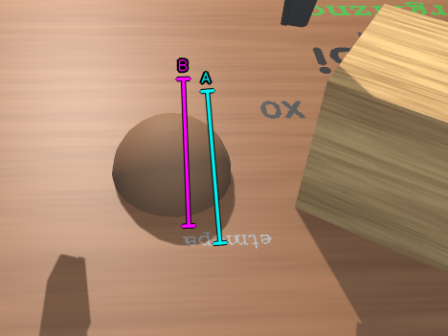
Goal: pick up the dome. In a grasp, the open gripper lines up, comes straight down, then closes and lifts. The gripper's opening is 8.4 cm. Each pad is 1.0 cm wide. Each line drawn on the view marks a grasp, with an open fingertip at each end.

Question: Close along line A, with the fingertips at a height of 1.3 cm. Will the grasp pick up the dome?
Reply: No.
